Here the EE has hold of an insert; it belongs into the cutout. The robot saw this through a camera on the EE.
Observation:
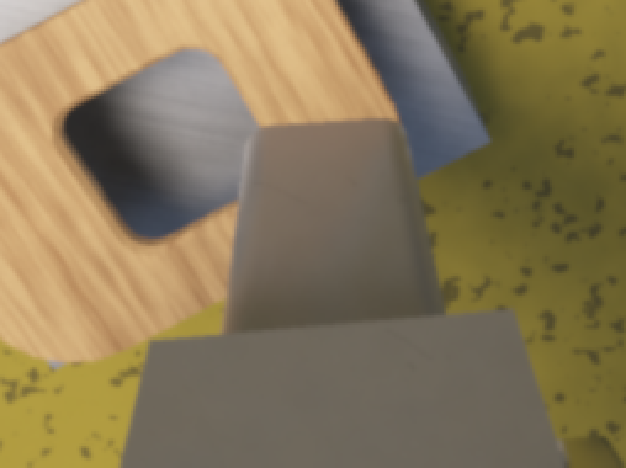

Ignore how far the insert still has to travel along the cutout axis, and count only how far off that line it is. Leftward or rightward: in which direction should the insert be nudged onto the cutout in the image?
Leftward
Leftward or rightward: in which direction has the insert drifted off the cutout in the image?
Rightward
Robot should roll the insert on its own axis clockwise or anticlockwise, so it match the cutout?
anticlockwise
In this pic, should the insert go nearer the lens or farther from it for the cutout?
Nearer
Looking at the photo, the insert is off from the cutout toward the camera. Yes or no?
No
